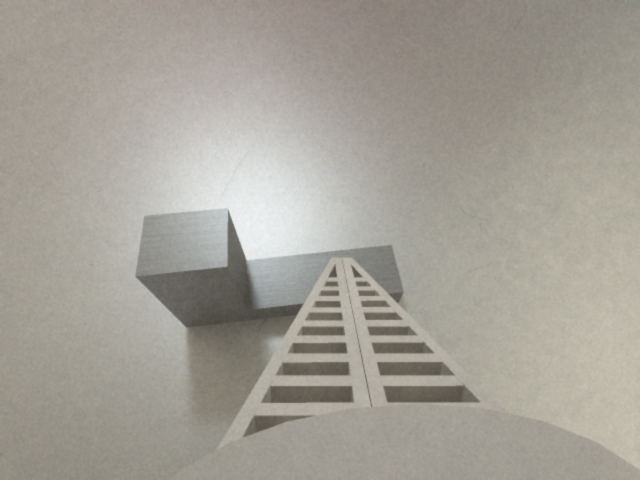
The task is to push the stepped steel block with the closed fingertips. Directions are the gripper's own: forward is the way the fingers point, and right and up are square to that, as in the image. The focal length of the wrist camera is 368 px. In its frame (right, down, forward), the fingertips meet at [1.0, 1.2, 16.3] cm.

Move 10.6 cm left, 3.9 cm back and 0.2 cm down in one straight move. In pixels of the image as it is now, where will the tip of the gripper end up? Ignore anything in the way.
[40, 318]

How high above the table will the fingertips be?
4.8 cm

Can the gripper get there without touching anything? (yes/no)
no

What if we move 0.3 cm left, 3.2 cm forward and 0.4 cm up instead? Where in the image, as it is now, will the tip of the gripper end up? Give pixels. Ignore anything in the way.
[331, 233]
